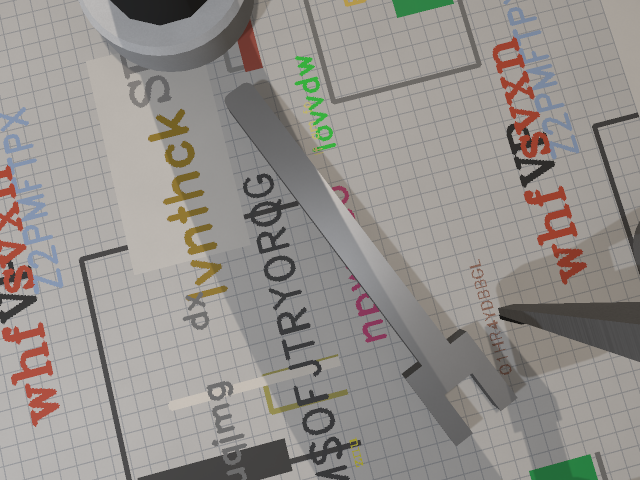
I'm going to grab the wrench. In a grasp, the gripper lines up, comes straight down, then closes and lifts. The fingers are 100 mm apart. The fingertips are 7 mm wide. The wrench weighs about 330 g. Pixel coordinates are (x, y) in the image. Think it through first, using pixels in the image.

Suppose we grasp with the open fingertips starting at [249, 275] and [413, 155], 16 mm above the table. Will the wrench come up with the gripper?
Way in: clear.
Between the pads: nothing. They close 6 mm short of it.
Answer: No.
